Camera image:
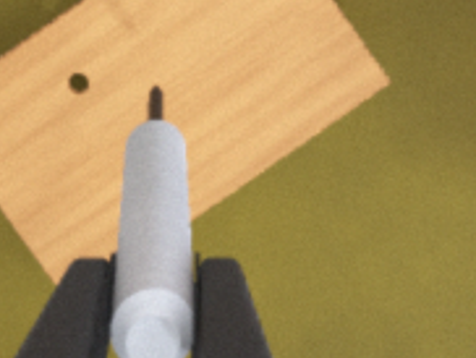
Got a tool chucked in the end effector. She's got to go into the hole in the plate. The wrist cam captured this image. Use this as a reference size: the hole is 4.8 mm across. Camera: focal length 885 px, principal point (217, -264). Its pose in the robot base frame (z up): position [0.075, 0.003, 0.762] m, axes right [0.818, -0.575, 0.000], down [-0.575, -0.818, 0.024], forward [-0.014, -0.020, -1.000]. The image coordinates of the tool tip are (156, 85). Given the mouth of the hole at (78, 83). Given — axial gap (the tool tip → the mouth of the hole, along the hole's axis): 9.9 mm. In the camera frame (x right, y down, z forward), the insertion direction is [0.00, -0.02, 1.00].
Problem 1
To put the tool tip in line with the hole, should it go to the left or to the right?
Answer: Left

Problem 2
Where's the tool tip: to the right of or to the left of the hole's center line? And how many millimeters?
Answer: Right, 16.2 mm

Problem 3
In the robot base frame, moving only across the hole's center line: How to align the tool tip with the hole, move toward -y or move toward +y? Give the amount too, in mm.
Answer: +y, 7.2 mm

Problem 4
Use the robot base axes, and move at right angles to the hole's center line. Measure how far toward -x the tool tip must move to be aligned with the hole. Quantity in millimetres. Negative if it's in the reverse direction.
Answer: 16.8

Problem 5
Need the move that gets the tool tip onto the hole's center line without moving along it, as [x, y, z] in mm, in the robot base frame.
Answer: [-16.8, 7.2, 0.0]

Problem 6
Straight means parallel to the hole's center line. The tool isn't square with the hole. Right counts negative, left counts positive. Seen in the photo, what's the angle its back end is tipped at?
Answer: -4°

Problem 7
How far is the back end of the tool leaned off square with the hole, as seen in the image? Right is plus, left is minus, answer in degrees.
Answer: 4°

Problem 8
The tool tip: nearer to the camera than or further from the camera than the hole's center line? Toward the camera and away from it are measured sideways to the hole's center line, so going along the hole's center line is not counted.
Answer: Nearer
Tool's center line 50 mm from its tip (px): (154, 222)
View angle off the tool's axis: 23°
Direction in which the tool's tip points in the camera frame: [-0.06, -0.02, 1.00]
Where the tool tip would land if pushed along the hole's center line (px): (159, 66)
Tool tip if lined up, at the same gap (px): (70, 103)
